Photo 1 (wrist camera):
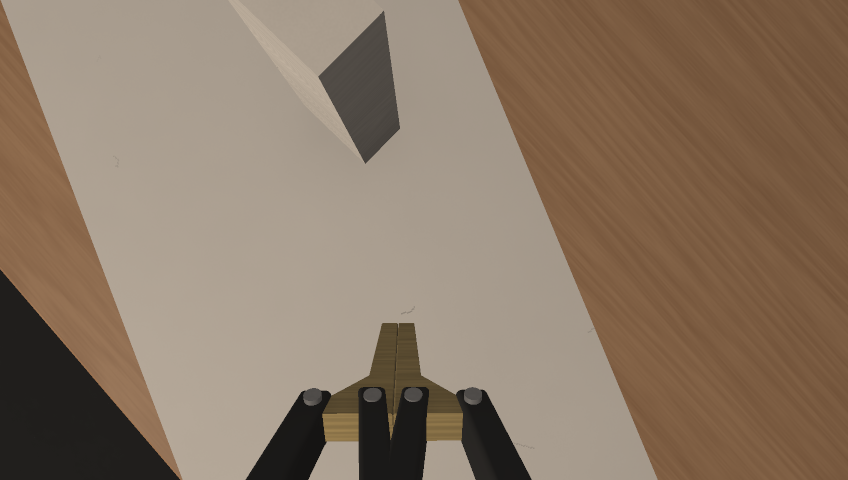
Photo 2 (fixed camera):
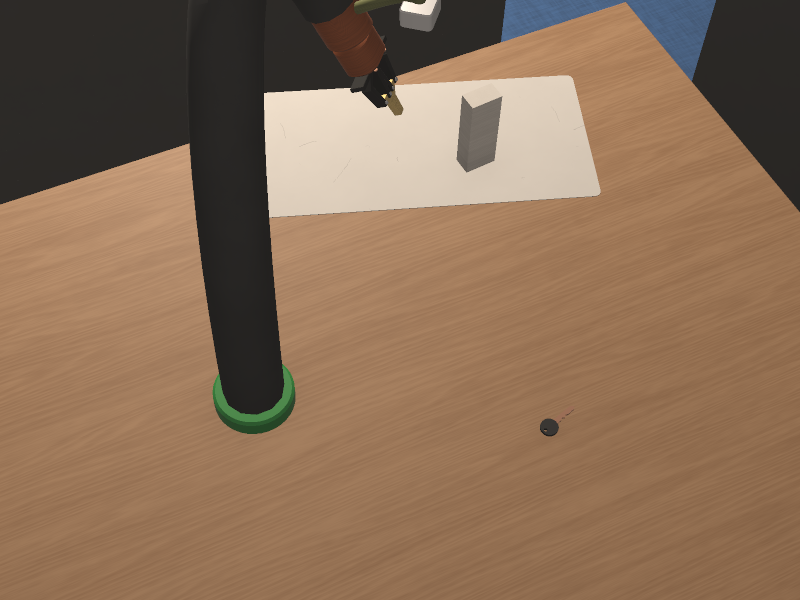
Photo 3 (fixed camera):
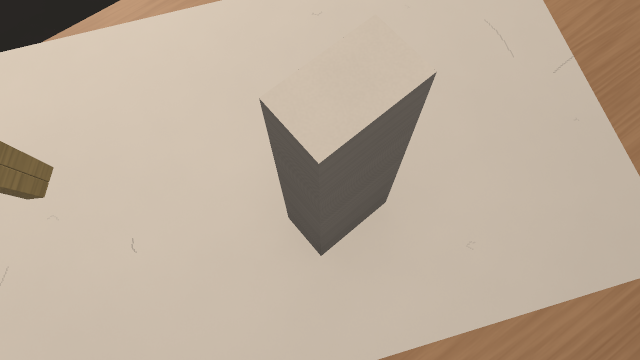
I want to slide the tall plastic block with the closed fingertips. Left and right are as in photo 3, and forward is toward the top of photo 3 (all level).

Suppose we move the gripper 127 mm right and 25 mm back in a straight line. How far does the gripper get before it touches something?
About 87 mm
